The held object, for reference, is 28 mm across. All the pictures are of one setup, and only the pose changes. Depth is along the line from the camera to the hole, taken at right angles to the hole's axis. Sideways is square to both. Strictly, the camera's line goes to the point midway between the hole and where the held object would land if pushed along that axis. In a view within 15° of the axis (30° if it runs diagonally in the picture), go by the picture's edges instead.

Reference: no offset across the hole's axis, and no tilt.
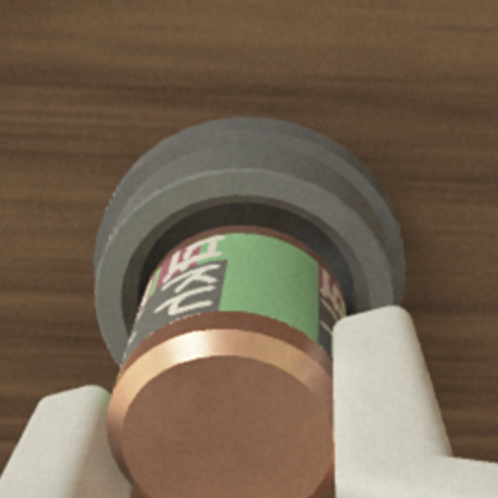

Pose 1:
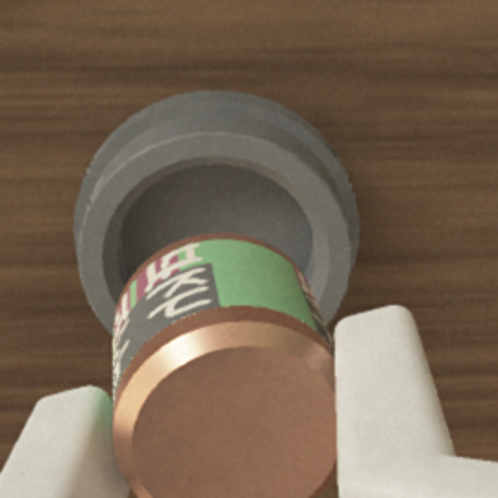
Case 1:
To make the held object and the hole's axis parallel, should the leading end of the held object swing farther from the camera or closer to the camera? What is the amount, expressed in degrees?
closer, 3°
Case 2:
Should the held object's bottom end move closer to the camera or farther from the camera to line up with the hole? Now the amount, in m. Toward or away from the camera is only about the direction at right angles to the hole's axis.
closer, 0.0010 m
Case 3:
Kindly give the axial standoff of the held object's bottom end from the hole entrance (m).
0.0163 m

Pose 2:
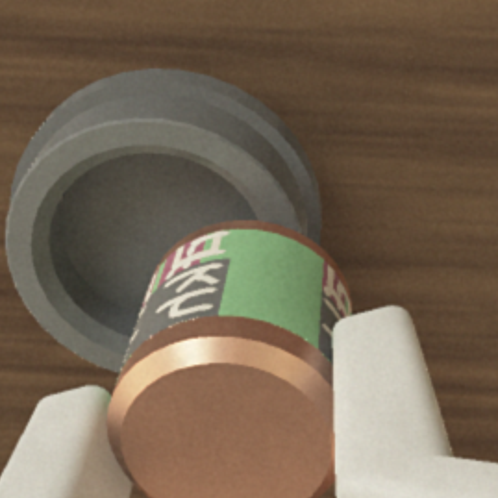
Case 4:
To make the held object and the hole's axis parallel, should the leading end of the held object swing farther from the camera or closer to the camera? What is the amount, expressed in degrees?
farther, 2°
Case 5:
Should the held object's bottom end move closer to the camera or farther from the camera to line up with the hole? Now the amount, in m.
closer, 0.0006 m
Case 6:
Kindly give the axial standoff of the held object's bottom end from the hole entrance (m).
0.0041 m

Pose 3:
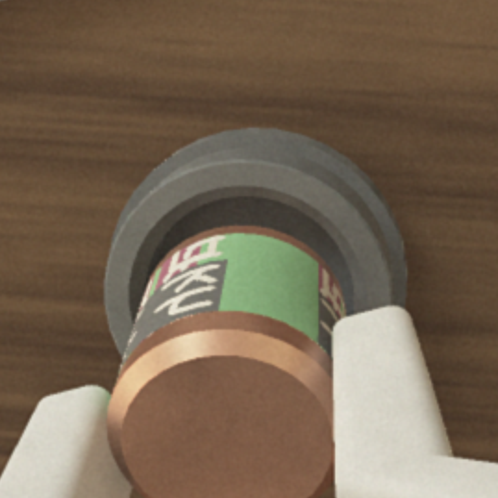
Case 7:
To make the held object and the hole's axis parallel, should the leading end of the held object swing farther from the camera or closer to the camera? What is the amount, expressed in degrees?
farther, 8°
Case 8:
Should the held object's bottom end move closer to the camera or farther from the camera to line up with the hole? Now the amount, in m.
farther, 0.0010 m
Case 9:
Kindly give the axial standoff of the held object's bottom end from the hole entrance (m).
0.0048 m

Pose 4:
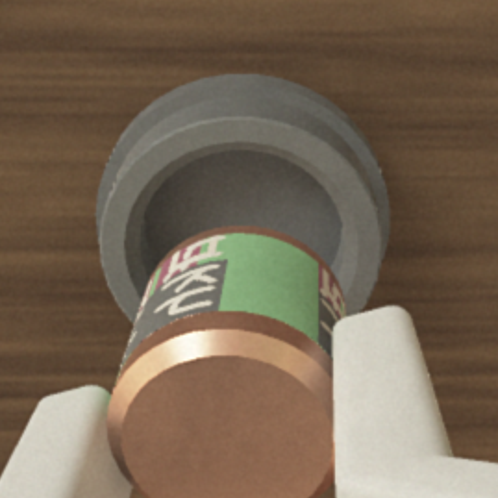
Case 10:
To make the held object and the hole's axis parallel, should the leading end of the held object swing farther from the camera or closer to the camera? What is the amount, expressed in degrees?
farther, 1°
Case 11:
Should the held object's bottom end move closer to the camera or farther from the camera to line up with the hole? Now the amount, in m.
closer, 0.0030 m
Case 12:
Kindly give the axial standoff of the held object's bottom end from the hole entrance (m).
0.0120 m

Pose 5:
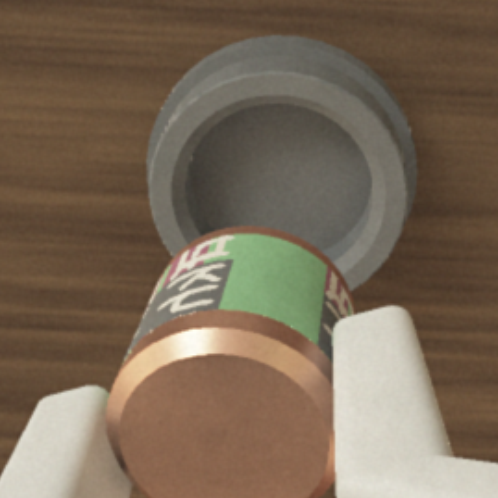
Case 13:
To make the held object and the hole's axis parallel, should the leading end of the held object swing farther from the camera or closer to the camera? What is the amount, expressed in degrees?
farther, 1°
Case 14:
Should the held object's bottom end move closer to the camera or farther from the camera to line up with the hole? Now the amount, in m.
closer, 0.0056 m
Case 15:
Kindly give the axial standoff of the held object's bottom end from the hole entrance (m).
0.0274 m

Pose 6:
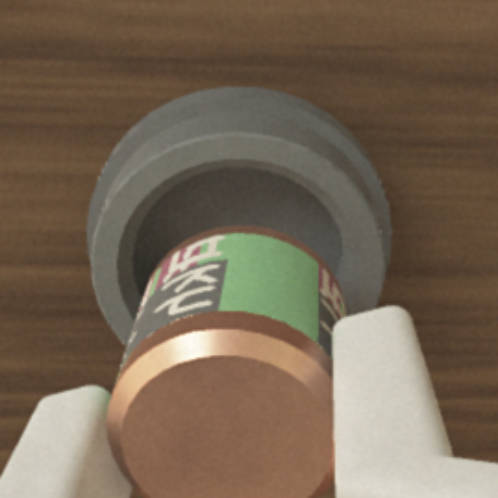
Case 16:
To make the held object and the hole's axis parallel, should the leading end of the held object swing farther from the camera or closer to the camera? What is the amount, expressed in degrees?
farther, 1°
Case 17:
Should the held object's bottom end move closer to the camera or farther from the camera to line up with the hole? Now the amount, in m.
closer, 0.0028 m
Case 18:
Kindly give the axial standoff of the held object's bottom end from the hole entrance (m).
0.0057 m

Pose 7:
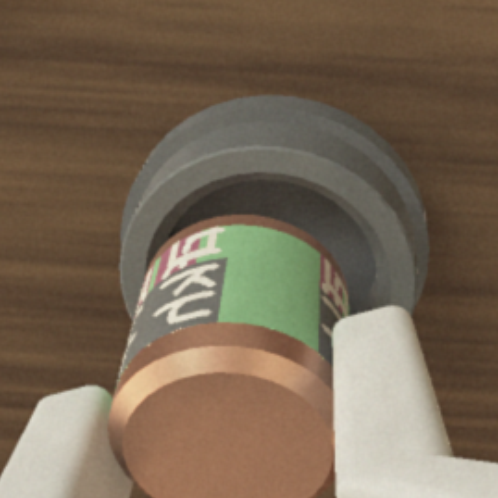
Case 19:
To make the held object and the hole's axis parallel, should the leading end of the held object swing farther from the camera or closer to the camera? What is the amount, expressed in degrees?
farther, 6°
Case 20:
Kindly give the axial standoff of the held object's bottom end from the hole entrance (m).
0.0028 m
